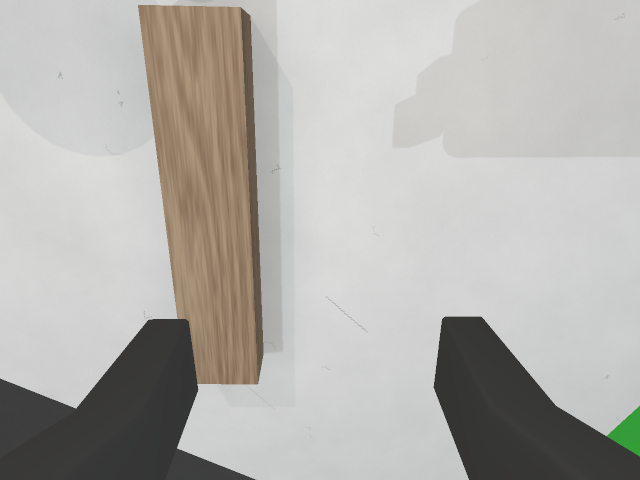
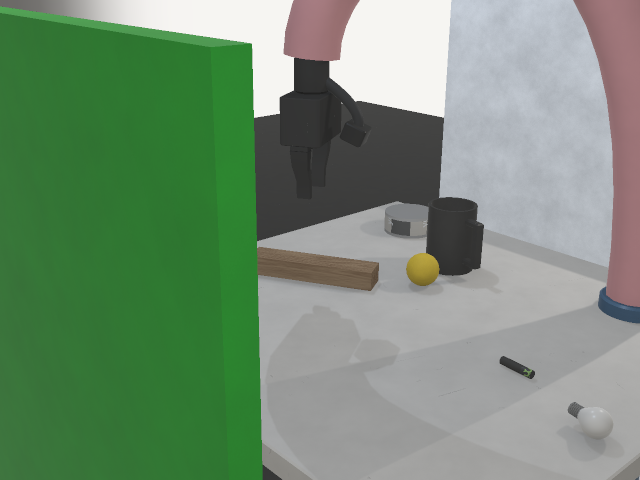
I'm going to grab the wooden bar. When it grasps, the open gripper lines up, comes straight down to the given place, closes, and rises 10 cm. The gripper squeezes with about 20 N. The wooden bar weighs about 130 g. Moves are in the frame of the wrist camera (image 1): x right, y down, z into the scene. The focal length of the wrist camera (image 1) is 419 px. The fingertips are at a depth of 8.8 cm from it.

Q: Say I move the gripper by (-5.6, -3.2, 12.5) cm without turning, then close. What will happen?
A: It's held firmly, and lifts cleanly.

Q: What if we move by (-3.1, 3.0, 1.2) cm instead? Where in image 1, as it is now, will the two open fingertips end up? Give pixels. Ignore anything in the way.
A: (76, 472) and (292, 469)

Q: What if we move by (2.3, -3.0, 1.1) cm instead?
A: (305, 216) and (521, 215)

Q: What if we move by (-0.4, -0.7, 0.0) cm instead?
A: (173, 325) and (417, 323)

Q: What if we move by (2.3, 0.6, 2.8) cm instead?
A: (307, 349) and (491, 347)

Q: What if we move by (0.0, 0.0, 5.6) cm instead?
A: (243, 311) and (391, 310)

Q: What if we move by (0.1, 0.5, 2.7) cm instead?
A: (225, 348) and (412, 346)
